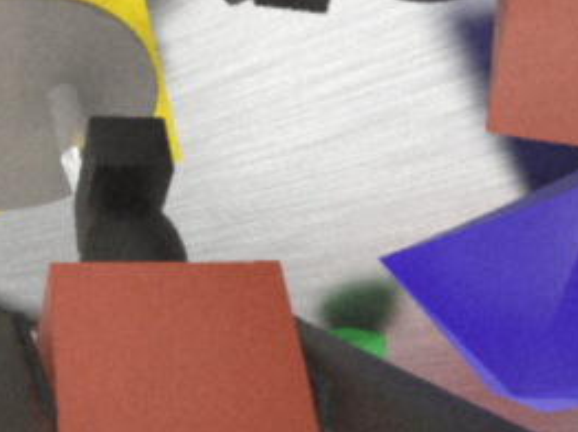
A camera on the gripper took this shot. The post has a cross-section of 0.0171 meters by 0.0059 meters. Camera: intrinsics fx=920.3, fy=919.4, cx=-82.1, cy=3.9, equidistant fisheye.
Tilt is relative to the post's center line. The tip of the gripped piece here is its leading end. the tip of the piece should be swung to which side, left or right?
left
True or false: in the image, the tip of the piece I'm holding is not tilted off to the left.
True
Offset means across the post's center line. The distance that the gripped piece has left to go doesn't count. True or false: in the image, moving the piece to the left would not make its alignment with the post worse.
True
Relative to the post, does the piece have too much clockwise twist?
Yes.
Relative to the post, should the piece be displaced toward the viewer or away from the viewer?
Away from the viewer
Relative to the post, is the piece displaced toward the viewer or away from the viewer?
Toward the viewer
